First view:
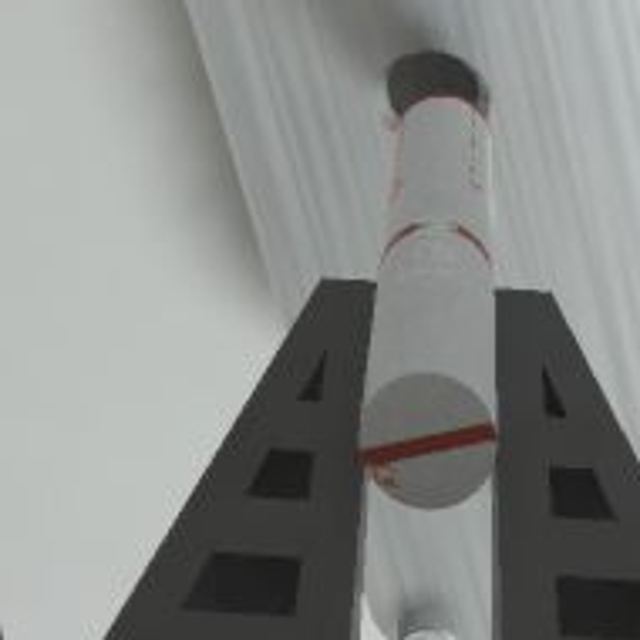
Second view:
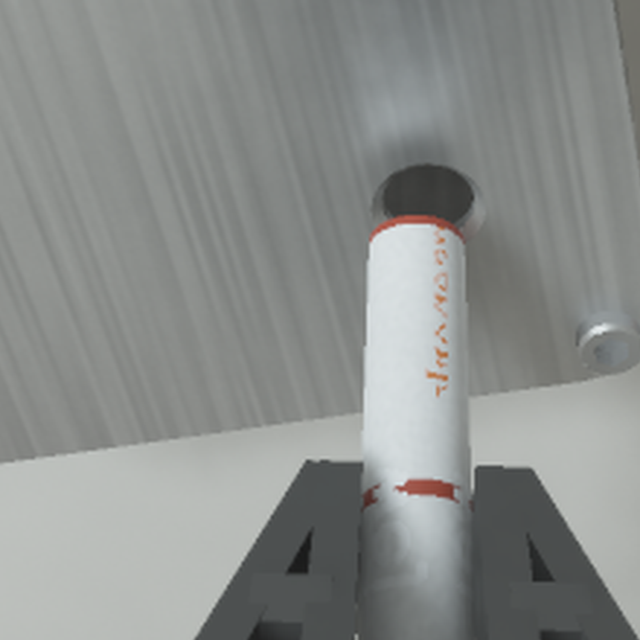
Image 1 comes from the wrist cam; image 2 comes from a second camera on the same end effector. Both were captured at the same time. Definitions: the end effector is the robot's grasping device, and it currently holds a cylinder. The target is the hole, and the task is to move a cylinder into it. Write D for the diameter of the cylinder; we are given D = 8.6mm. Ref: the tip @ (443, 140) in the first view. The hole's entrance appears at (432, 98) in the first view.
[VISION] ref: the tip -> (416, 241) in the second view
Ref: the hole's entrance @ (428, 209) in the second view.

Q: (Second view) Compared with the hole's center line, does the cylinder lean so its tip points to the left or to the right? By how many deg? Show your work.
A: Tip at (416, 241)
20 mm back along its center line: (416, 482)
If it were straight, that would be at (416, 438)
The difference has a component of 0.6 px to the left
At about 13.08 px/mm, that's 0.6 / 13.08 = 0.0 mm
Its rear end leans asin(0.0 / 20) = 0° that way
Final answer: 0 degrees
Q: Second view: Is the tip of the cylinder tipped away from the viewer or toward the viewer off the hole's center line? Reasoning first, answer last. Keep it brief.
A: If it were straight, the cylinder would be seen about 43° from end-on
It's seen about 60° from end-on
Its rear end leans 60 - 43 = 17° away from the viewer, so its tip points toward the viewer
Final answer: toward
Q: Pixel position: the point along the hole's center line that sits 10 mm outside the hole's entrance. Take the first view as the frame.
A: (429, 181)
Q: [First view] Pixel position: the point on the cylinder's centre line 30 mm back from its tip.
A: (432, 348)
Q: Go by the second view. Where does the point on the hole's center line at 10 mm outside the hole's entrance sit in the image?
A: (429, 292)
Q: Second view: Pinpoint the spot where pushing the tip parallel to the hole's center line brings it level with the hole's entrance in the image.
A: (416, 205)
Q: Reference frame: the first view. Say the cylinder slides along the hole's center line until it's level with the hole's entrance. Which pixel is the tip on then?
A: (444, 103)
